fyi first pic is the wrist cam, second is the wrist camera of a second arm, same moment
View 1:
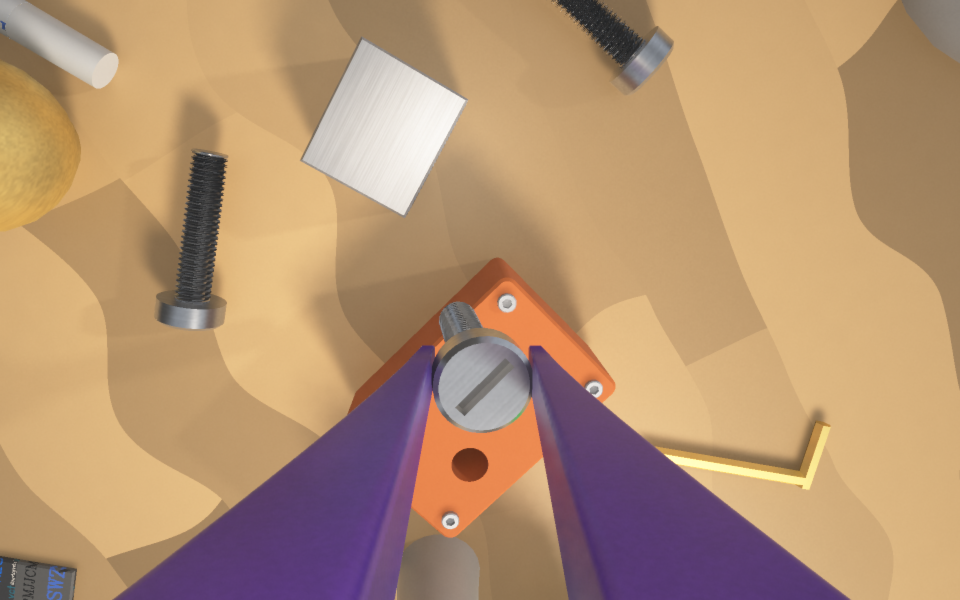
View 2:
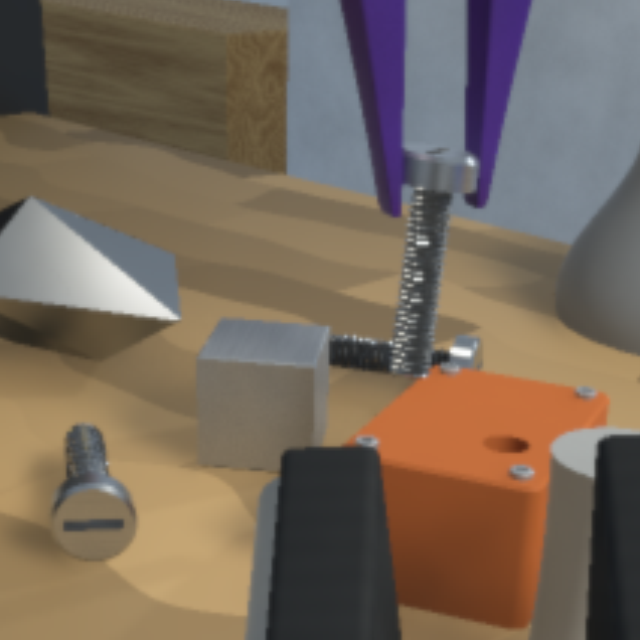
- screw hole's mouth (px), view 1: [469, 464]
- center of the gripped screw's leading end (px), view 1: [457, 319]
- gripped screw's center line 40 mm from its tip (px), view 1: [477, 369]
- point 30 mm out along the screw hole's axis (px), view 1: [474, 527]
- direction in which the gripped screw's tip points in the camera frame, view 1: [-0.14, -0.22, 0.97]
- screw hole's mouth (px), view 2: [505, 444]
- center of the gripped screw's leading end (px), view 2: [408, 372]
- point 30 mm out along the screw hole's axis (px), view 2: [519, 306]
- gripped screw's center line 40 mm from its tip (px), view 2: [432, 197]
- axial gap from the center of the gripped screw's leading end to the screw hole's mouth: 2.3 mm
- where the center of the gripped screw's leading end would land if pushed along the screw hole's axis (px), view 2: [408, 381]
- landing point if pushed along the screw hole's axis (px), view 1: [457, 317]
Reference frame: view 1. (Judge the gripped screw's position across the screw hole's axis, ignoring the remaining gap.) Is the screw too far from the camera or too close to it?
Too close to the camera, by 42.7 mm.
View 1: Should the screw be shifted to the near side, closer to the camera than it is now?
No
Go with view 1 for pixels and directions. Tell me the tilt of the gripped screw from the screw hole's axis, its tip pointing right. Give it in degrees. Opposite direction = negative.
-4.7
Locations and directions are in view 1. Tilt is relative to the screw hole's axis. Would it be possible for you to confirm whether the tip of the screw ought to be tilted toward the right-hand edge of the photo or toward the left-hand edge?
It ought to be tilted toward the right-hand edge.
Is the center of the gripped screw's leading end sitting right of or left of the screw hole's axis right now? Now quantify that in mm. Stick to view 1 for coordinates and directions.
left, 0.4 mm
